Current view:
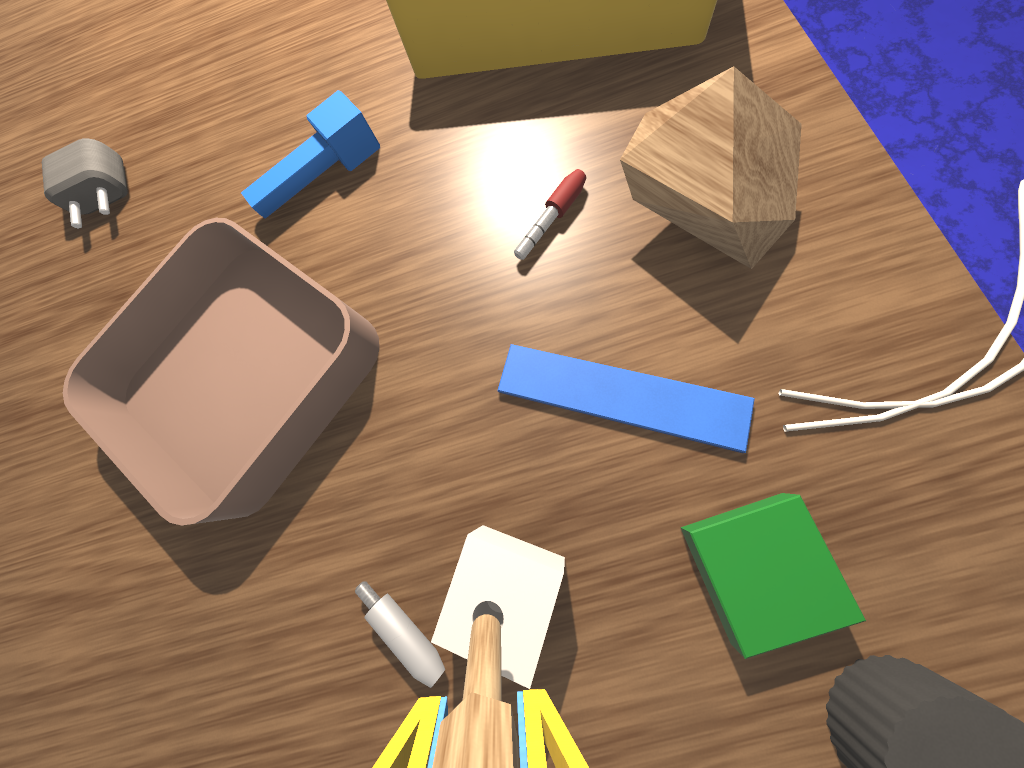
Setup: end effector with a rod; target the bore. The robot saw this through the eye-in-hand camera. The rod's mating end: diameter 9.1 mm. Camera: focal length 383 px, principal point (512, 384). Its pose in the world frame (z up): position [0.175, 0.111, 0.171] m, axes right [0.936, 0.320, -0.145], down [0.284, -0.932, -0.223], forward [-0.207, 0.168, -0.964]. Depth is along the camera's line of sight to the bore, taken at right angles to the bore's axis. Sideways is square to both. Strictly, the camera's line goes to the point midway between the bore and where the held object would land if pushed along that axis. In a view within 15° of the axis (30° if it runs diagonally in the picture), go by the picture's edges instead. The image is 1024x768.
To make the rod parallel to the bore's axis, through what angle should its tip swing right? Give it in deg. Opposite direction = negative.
13.6
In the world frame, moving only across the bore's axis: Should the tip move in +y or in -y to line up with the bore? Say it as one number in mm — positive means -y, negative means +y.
2.8
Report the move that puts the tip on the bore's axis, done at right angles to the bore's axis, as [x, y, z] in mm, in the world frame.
[-1.8, -2.8, 0.0]
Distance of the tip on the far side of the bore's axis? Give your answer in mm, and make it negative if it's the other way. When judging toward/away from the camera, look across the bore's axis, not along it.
-3.1
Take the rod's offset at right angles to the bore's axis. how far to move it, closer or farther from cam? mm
farther, 3.1 mm
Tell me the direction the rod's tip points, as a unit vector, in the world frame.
[-0.22, 0.10, -0.97]
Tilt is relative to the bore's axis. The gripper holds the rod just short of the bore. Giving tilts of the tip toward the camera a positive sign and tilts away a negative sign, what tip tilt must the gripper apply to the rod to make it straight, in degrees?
-3.0°
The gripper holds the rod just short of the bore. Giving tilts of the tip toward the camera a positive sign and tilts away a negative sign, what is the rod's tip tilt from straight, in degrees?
+3.0°
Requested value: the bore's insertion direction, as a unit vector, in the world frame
[0.00, 0.00, -1.00]
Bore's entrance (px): (488, 618)
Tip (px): (486, 629)
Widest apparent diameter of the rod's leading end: 31 px
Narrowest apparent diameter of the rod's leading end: 29 px
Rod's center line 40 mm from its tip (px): (479, 742)
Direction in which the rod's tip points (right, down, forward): [-0.03, 0.06, 1.00]
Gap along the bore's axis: 15.4 mm
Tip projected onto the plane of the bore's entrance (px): (495, 612)
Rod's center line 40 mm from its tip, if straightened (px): (445, 705)
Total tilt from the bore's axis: 13.9°
